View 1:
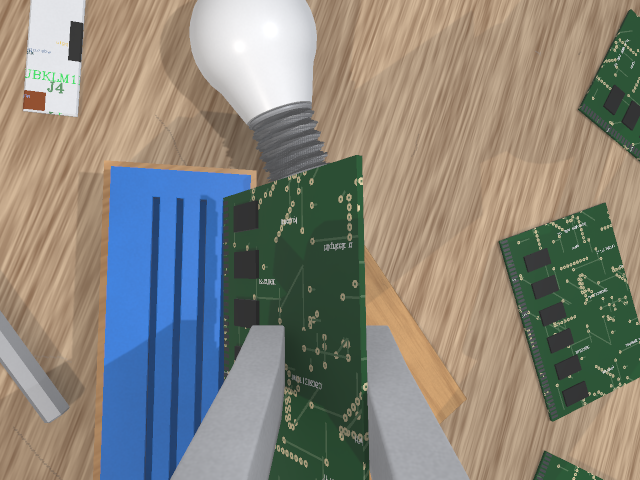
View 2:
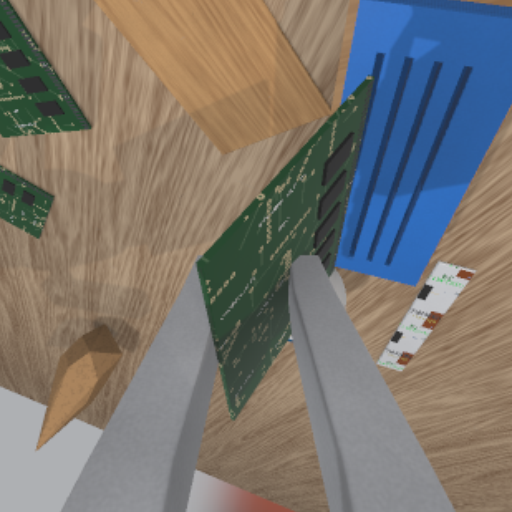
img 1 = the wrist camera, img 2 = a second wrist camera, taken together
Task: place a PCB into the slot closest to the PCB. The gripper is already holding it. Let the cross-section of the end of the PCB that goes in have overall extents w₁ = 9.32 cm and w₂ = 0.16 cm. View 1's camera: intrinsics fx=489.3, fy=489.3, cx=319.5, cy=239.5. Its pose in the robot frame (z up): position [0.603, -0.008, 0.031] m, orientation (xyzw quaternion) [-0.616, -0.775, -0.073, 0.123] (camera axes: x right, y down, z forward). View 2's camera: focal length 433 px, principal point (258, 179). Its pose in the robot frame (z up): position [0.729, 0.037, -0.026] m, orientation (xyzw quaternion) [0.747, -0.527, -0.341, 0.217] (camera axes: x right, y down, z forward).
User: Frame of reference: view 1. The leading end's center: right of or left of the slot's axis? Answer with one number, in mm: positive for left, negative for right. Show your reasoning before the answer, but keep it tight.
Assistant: Leading end at (225, 343), slot at (223, 338)
Gap along the axis ≈ 9.8 mm
Pushed straight in, it lands at (223, 338)
Its miss has a component of 0.1 px right
Scale that way ≈ 3.02 px/mm
Offset = 0.1 / 3.02 = 0.0 mm
Answer: 0.0

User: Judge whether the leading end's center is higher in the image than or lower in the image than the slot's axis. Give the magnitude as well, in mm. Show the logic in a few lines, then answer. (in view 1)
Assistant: Leading end at (225, 343), slot at (223, 338)
Gap along the axis ≈ 9.8 mm
Pushed straight in, it lands at (223, 338)
Its miss has a component of 0.1 px up in the image
Scale that way ≈ 2.99 px/mm
Offset = 0.1 / 2.99 = 0.0 mm
Answer: 0.0 mm

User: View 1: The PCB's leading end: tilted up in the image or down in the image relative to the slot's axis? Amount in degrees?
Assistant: Down, 2°

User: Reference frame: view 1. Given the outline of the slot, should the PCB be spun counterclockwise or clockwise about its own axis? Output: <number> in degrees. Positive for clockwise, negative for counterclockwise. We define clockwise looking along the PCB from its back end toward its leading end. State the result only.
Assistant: 1

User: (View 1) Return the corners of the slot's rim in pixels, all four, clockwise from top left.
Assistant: (222, 205), (229, 205), (223, 474), (216, 475)

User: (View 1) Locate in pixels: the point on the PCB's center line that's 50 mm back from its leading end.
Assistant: (315, 366)

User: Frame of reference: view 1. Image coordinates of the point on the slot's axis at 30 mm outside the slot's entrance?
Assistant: (232, 355)

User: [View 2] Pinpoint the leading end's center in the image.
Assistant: (347, 195)

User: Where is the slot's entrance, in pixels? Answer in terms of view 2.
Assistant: (351, 175)

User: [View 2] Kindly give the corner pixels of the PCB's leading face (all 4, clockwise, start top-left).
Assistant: (367, 82), (373, 84), (334, 267), (331, 265)

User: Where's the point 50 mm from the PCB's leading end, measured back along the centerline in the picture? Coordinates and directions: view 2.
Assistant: (262, 311)

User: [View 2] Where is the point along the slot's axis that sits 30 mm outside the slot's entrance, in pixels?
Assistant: (338, 242)

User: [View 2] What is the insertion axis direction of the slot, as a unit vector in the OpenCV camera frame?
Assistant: [0.28, -0.68, 0.67]

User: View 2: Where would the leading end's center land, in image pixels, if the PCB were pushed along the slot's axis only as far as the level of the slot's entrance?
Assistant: (351, 175)

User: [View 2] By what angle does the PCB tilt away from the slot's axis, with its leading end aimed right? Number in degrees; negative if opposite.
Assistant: 19
